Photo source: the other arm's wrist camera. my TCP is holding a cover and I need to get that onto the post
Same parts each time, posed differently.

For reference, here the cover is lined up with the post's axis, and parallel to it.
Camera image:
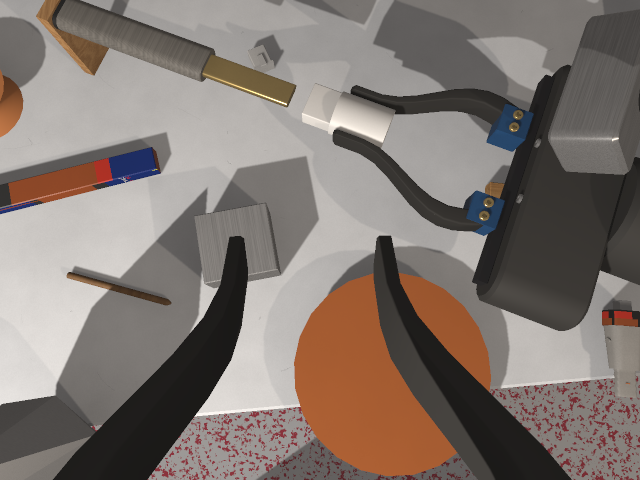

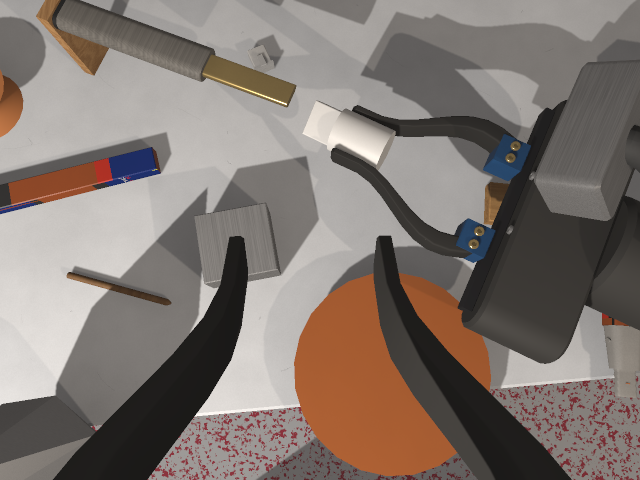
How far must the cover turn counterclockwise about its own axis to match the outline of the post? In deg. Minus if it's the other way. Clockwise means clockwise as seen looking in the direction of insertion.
-26.4
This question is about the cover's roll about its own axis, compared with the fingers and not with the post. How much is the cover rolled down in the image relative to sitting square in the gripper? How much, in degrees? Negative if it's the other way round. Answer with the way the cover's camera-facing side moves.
26.4
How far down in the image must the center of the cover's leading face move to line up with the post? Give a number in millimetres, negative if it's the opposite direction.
-7.5
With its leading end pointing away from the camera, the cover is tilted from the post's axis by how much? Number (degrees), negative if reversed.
8.4
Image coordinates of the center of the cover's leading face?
x=311, y=117
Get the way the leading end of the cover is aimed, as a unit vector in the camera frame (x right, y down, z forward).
[-0.87, -0.46, 0.19]

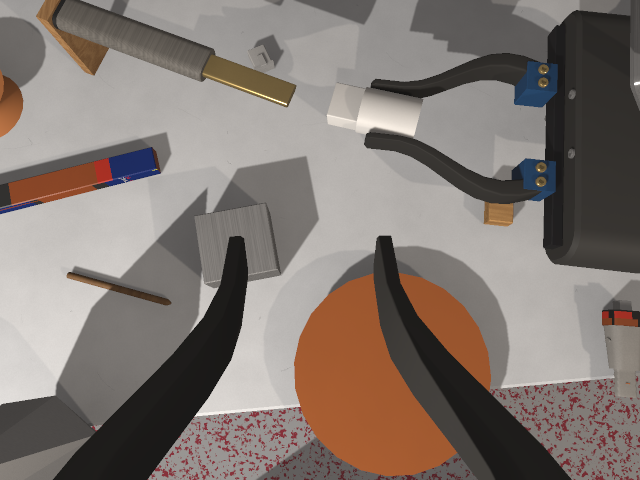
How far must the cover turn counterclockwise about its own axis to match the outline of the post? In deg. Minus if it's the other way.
0.0
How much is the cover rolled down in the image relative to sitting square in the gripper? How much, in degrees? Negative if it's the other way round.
-0.9
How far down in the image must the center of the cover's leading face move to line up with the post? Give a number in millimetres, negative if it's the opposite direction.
4.1
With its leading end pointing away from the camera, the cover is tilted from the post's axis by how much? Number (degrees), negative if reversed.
1.2
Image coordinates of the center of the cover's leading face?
x=331, y=103
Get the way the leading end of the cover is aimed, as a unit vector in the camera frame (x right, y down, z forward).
[-0.96, -0.25, 0.12]

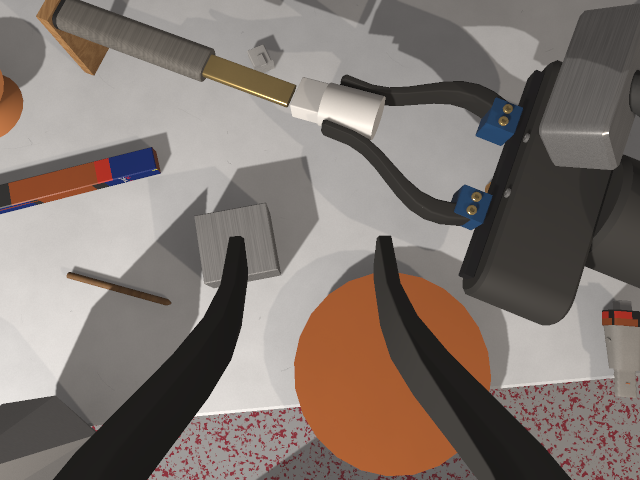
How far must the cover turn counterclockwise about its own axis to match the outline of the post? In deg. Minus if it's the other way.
6.9
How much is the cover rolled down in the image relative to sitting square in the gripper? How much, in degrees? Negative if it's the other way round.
-6.7
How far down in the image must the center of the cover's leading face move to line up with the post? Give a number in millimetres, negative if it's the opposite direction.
0.9
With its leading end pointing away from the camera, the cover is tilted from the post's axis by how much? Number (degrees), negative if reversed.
5.3
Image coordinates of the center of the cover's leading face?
x=297, y=96
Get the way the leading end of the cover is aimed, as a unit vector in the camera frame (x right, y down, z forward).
[-0.94, -0.30, 0.18]

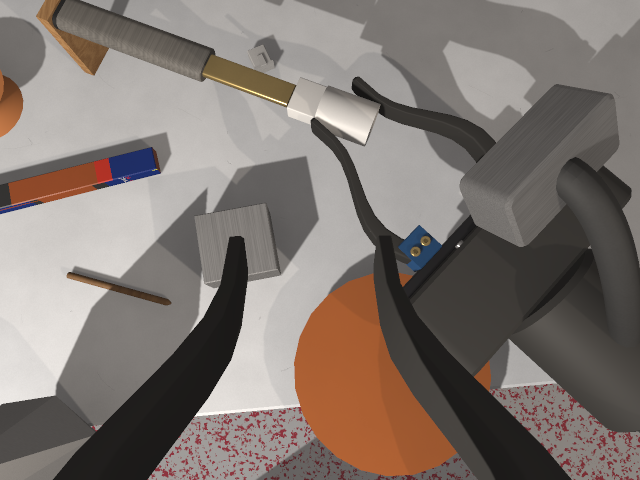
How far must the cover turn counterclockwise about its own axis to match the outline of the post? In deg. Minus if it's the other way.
0.0
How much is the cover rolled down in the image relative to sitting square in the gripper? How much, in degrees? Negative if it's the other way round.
-1.4
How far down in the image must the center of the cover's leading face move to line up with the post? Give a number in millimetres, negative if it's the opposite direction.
0.2
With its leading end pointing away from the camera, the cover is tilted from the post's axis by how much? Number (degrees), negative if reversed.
-0.1
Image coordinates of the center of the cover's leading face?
x=293, y=96
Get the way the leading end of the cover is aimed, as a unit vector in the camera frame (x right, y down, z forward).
[-0.93, -0.36, 0.07]

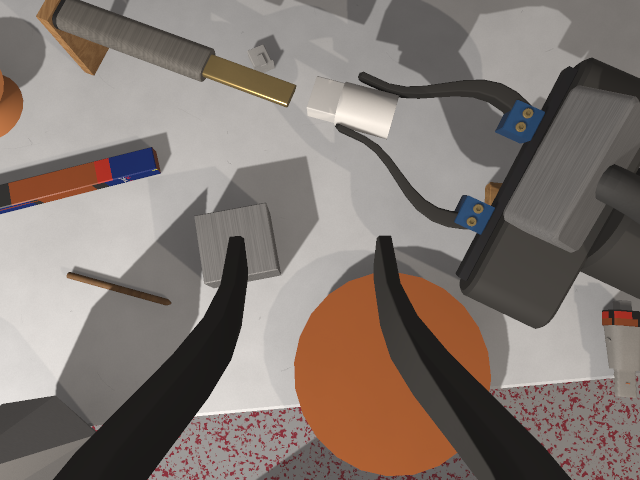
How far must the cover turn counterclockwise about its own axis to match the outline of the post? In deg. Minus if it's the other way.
-1.6
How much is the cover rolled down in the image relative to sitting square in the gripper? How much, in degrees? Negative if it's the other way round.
-17.8
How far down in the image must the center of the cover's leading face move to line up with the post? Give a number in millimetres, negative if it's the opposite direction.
4.2
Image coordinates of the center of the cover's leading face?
x=312, y=96
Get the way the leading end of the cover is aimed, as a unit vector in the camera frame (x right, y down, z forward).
[-0.96, -0.28, 0.08]

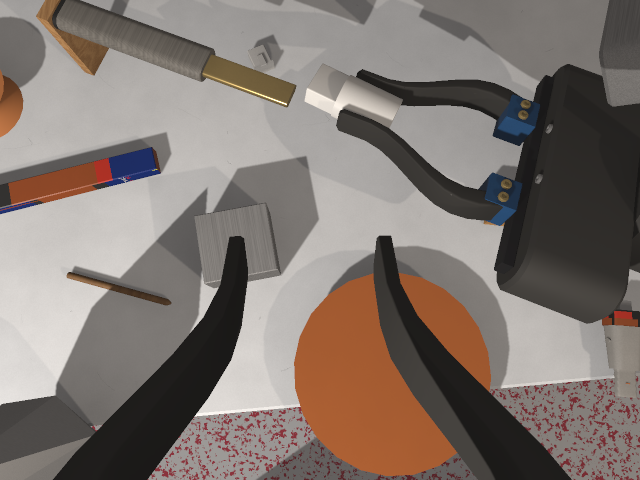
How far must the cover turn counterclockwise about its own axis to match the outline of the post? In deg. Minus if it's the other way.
13.7
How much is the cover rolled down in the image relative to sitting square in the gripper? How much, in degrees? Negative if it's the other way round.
0.1
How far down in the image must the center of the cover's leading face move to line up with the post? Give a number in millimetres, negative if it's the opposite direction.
11.5
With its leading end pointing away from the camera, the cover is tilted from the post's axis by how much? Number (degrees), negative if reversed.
-0.5
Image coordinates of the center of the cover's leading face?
x=313, y=82
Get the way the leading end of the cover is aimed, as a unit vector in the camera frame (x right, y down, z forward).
[-0.90, -0.44, 0.04]

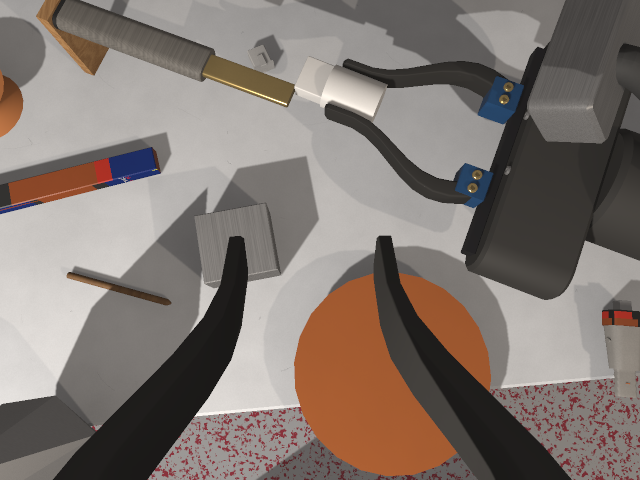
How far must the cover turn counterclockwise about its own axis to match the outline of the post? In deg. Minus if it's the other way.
-5.0
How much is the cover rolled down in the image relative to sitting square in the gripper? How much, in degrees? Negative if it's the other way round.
2.5
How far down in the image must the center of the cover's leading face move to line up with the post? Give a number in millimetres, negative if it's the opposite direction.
13.3
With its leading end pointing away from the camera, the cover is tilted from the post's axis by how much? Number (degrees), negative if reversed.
1.0
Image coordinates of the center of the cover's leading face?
x=301, y=75
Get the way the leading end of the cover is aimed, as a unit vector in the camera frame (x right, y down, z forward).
[-0.92, -0.39, 0.08]
